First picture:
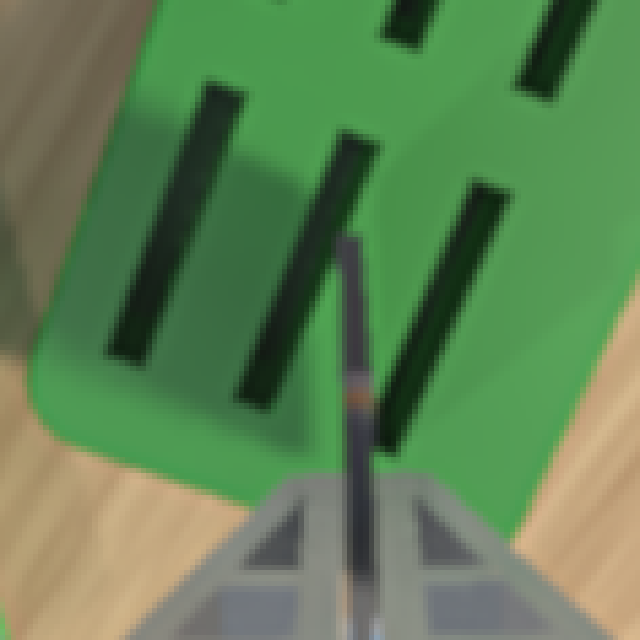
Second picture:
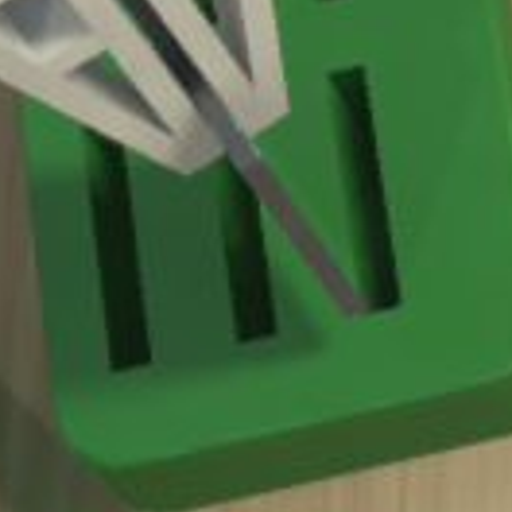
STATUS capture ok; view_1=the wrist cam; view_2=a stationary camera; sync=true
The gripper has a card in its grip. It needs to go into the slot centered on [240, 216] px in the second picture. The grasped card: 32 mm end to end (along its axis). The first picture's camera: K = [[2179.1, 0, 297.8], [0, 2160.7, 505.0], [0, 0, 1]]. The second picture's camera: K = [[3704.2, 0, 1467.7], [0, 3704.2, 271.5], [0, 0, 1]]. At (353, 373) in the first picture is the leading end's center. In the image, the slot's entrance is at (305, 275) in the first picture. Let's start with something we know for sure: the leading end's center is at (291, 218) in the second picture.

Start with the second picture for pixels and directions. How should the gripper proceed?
Turn the card 22.7° clockwise, as seen from its back end. Shift the card 6.9 mm left and 2.9 mm up in the image. Then guide it straight in.
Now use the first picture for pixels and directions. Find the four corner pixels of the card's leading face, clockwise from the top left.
(336, 233), (362, 232), (368, 507), (343, 507)
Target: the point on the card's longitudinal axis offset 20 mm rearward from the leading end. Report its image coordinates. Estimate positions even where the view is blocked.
(357, 467)
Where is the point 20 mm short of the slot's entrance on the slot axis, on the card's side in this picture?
(303, 360)
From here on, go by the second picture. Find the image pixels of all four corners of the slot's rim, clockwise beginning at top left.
(203, 100), (242, 91), (277, 335), (237, 344)
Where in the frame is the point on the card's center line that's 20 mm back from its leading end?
(223, 123)
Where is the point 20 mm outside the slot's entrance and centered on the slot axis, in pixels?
(171, 126)
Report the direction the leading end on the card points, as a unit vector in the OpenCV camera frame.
[0.00, 0.40, 0.92]
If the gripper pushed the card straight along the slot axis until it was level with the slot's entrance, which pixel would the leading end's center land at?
(310, 245)
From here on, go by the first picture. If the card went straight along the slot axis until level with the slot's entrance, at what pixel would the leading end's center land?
(352, 347)
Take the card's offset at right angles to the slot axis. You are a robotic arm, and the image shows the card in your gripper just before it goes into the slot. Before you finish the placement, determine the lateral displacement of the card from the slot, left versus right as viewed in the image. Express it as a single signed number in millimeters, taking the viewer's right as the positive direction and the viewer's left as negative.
+3.9 mm
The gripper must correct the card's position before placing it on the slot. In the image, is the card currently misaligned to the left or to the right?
To the right
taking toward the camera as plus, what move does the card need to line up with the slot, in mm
+6.4 mm
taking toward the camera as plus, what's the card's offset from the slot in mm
-6.4 mm
